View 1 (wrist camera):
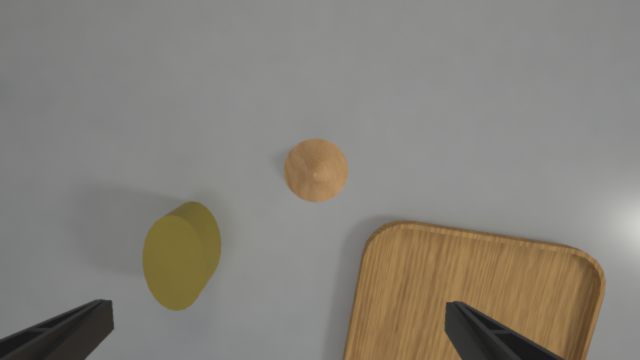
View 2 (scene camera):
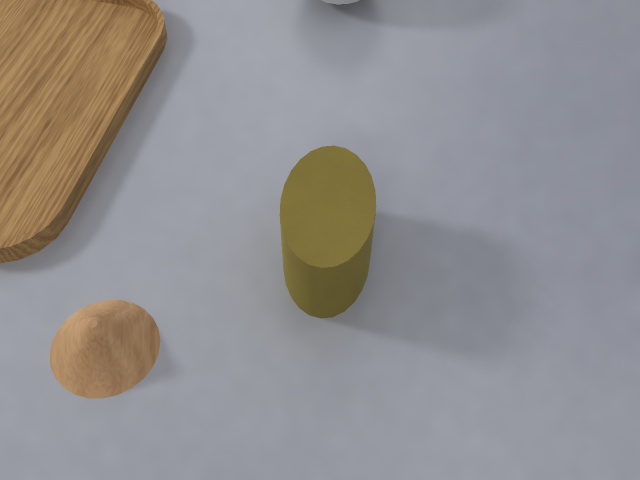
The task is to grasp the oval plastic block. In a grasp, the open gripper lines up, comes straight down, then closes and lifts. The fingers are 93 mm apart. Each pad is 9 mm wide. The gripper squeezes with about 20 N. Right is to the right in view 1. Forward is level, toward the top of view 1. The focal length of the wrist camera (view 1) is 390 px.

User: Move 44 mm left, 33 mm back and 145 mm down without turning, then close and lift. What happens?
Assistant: A finger hits the oval plastic block on the way in.
